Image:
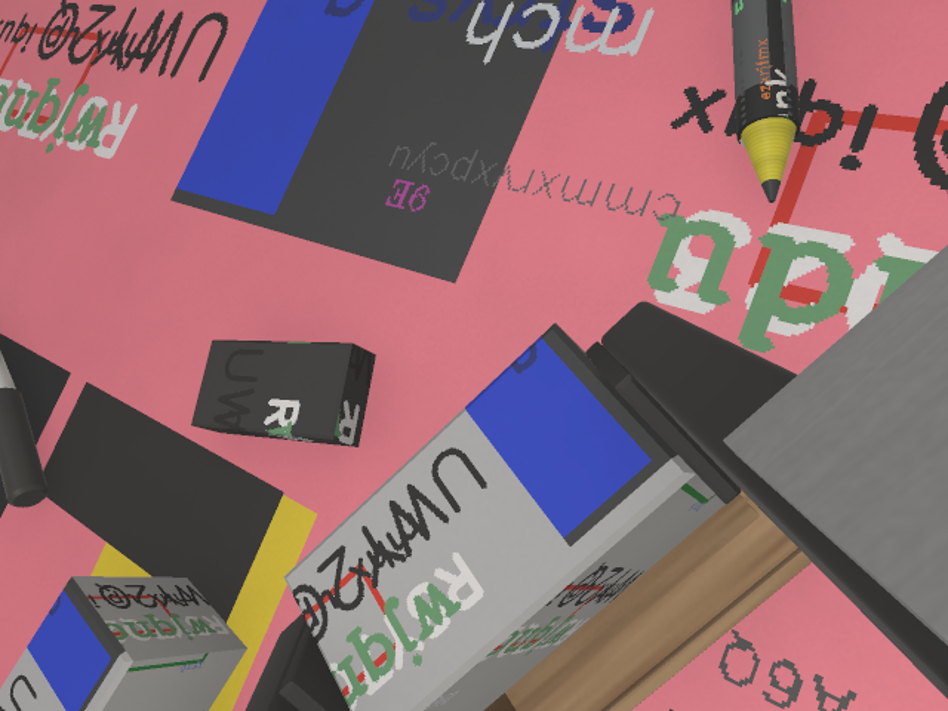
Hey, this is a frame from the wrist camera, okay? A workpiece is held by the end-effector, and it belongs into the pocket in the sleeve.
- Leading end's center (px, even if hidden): (549, 544)
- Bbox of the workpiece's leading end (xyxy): [405, 389, 719, 706]
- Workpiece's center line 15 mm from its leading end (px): (511, 538)
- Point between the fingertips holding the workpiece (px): (497, 519)
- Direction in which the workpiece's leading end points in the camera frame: [0.43, 0.28, 0.86]
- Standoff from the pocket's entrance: 2 mm
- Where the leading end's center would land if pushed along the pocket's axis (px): (553, 544)
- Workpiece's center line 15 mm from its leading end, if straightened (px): (511, 538)
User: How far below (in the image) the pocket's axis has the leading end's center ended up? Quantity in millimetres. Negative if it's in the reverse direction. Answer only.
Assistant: -1
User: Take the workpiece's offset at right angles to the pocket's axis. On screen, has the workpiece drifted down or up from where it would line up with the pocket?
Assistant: Up
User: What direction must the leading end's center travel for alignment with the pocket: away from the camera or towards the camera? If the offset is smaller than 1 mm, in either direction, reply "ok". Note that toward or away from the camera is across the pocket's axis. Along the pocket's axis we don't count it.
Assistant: Towards
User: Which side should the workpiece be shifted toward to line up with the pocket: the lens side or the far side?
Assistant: the lens side
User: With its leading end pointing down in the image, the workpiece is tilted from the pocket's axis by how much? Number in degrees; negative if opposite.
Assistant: 0
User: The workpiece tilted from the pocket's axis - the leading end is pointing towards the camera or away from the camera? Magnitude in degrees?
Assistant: 0°
